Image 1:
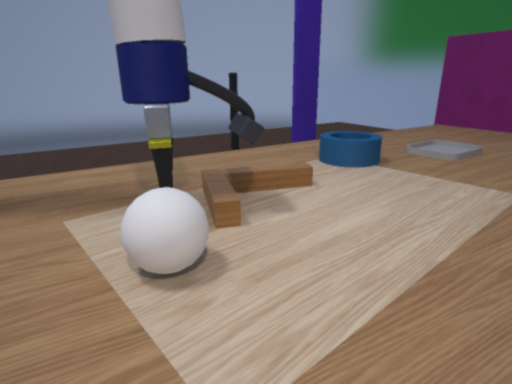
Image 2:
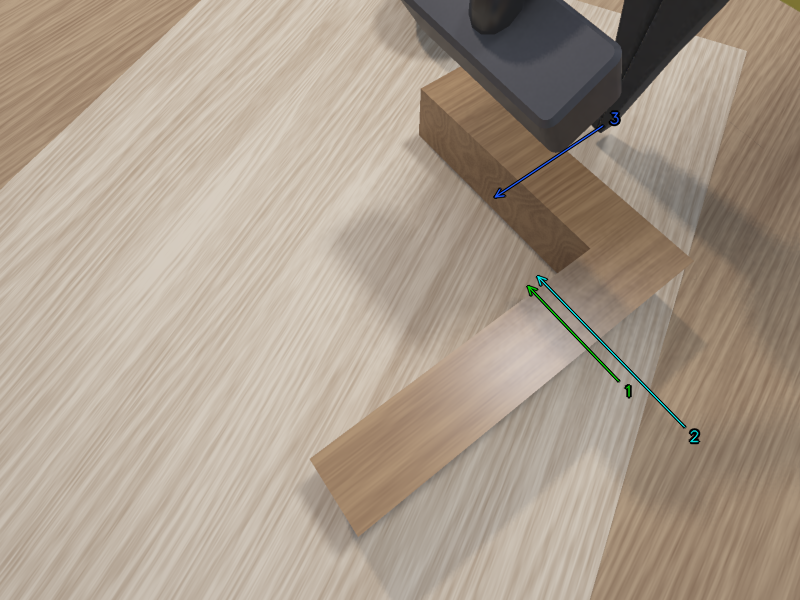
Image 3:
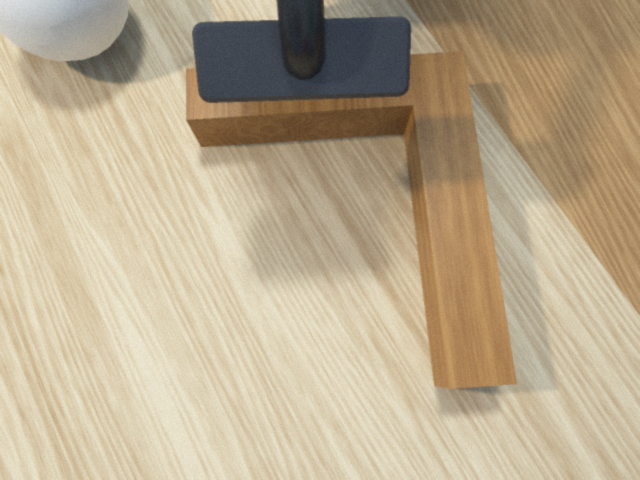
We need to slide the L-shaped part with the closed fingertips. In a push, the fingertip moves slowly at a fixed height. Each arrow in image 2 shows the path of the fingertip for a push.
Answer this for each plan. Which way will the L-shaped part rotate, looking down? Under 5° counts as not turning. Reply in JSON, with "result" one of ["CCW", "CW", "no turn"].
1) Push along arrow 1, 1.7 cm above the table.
{"result": "no turn"}
